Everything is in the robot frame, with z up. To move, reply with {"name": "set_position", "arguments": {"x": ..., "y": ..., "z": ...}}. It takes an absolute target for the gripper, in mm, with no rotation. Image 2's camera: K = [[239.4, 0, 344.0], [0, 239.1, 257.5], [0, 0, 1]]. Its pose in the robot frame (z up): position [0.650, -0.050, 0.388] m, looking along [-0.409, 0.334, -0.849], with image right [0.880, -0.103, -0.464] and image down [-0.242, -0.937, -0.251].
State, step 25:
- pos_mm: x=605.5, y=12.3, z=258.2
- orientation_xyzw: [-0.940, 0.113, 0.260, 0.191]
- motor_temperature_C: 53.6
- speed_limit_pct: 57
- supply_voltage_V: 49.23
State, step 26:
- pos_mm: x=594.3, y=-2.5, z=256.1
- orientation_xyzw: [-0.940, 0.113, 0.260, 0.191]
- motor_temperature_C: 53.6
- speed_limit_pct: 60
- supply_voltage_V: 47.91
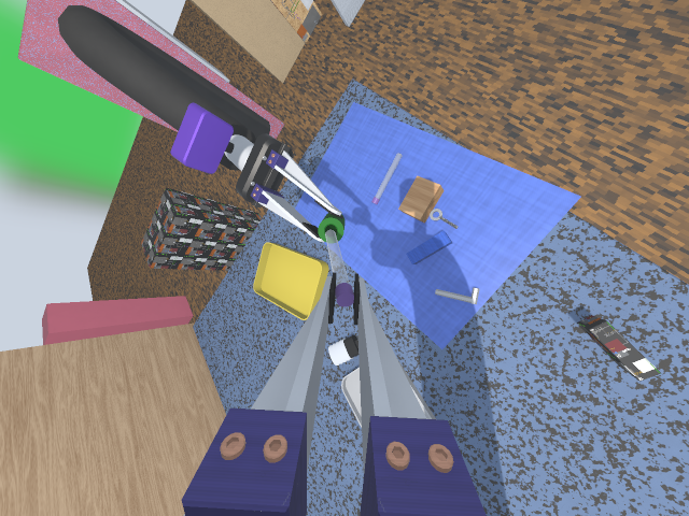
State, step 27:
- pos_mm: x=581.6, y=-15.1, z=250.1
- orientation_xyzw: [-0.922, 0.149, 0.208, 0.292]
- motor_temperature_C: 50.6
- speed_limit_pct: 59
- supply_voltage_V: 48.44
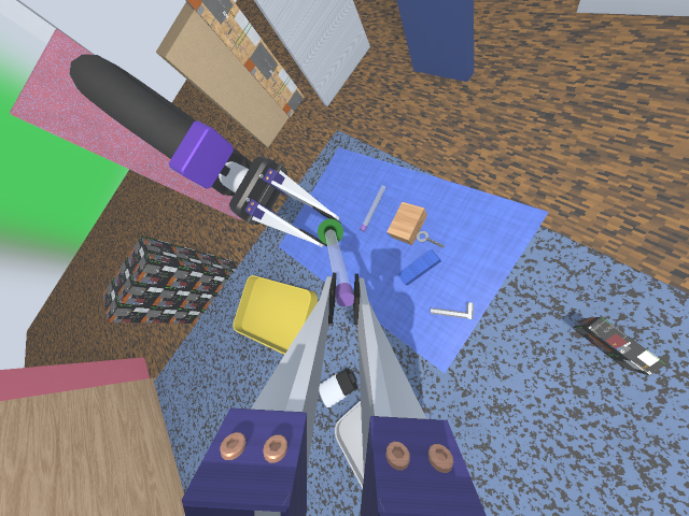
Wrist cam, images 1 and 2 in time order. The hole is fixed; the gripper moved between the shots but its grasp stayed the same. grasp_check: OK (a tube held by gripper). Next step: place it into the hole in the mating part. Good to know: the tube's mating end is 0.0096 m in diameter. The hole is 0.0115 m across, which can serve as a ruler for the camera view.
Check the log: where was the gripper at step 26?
x=594.3, y=-2.5, z=256.1
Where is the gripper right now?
x=581.6, y=-15.1, z=250.1
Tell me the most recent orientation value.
[-0.922, 0.149, 0.208, 0.292]
